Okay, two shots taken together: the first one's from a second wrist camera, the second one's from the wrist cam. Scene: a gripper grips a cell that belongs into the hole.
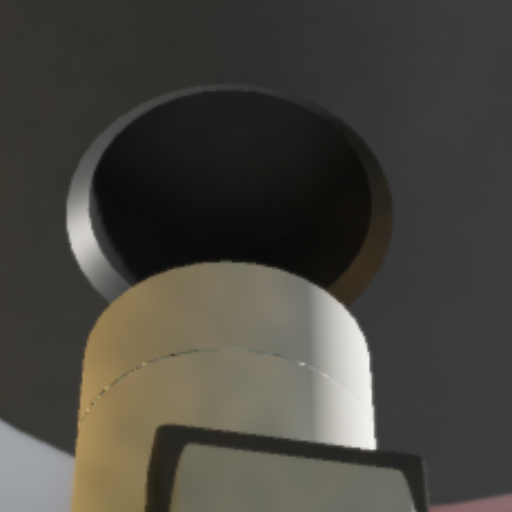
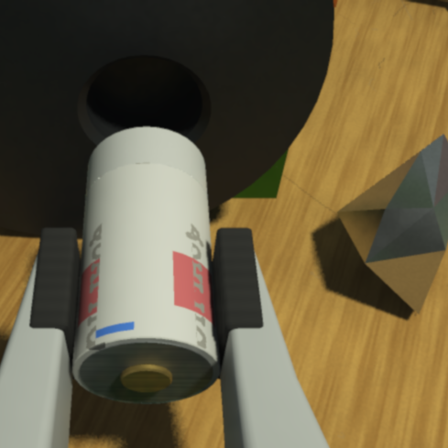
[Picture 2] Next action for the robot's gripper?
It's lined up and straight, so push it straight in.
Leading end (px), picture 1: (226, 369)
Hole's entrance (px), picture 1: (230, 226)
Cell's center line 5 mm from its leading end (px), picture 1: (226, 409)
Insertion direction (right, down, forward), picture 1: [0.00, -0.81, 0.59]
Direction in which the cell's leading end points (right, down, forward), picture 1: [0.00, -0.81, 0.59]
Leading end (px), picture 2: (146, 170)
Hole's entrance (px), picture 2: (144, 112)
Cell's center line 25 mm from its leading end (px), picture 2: (146, 260)
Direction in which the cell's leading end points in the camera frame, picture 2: [0.00, -0.81, 0.59]
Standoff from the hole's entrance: 19.3 mm
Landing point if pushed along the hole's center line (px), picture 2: (146, 112)
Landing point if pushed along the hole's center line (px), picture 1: (228, 230)
